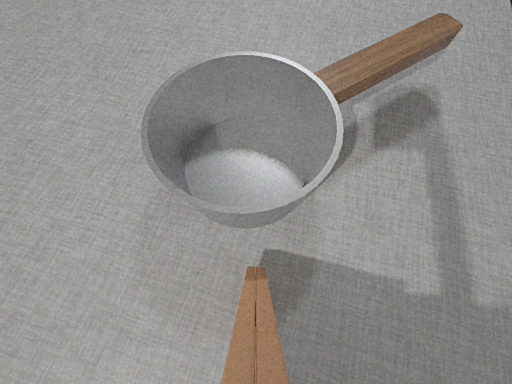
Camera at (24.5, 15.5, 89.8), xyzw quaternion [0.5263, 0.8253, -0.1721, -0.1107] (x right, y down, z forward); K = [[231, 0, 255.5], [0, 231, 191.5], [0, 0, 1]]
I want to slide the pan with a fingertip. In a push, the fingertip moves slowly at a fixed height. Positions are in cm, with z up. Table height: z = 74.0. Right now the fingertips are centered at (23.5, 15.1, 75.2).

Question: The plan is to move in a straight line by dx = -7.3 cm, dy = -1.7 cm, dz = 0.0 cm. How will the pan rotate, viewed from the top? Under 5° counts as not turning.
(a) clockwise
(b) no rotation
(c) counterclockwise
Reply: c

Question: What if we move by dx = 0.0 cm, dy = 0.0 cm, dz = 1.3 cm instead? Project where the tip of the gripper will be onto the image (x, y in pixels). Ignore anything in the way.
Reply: (255, 272)

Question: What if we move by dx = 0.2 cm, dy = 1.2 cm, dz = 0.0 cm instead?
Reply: (273, 286)
